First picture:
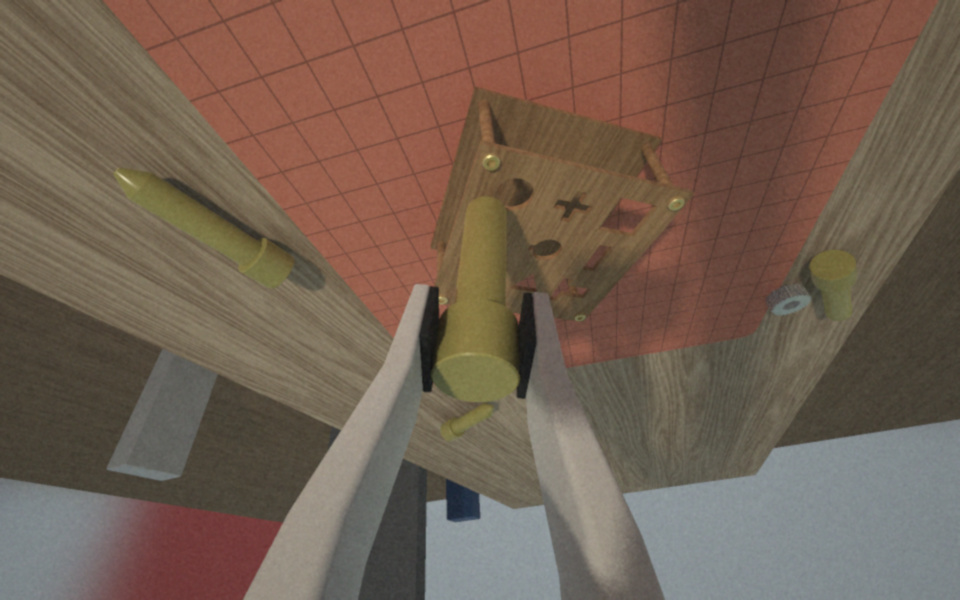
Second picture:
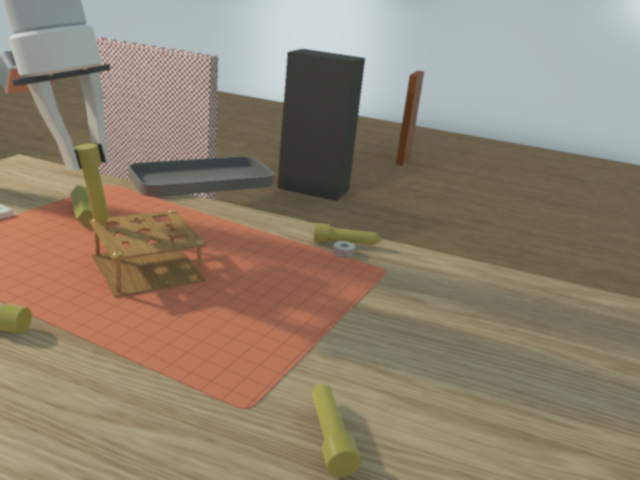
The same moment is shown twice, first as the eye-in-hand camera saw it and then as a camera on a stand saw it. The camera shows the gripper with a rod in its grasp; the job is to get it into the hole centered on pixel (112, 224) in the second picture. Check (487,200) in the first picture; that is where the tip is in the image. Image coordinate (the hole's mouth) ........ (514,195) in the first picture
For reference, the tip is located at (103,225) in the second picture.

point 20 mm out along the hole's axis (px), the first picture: (520,229)
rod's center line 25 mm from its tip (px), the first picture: (484,238)
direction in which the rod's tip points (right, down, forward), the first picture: [0.05, -0.72, 0.69]
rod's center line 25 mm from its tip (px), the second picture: (98,202)
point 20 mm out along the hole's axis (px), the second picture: (111,206)
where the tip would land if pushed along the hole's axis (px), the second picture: (103,226)
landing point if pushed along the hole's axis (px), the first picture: (486,197)
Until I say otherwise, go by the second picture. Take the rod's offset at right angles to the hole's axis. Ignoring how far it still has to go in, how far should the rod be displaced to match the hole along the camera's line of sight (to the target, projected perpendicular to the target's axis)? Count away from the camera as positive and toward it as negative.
+6.1 mm
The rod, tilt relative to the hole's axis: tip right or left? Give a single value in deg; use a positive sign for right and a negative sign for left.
+9
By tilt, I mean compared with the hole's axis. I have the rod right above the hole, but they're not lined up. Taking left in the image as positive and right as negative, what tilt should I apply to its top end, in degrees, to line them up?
-9°
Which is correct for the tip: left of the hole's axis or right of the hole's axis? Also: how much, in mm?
9.3 mm left
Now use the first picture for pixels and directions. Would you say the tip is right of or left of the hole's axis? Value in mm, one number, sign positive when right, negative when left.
-11.1
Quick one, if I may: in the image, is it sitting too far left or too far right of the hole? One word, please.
left
